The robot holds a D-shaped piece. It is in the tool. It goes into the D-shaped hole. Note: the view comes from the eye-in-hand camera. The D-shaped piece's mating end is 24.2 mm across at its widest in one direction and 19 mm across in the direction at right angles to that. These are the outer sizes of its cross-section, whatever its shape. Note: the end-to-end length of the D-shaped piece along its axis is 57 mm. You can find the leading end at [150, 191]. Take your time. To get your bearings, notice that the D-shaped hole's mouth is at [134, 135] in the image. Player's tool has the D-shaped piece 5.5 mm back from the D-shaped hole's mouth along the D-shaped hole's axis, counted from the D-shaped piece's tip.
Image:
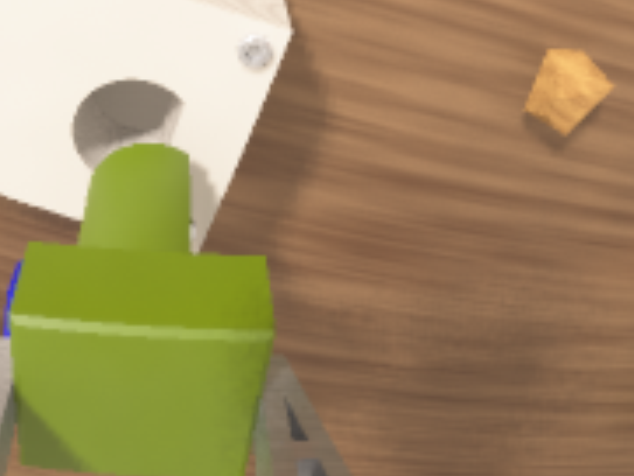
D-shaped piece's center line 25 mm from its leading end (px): [145, 272]
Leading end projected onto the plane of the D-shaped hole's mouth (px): [152, 176]
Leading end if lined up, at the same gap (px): [131, 149]

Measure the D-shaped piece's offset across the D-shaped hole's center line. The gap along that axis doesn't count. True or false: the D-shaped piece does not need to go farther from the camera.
True

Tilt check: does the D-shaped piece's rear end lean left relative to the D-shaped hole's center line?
No

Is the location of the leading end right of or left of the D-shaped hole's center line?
Right

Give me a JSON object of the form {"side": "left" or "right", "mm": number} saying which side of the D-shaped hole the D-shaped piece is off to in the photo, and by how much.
{"side": "right", "mm": 4.9}

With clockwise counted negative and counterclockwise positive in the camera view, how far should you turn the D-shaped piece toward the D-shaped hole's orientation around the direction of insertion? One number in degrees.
-14°
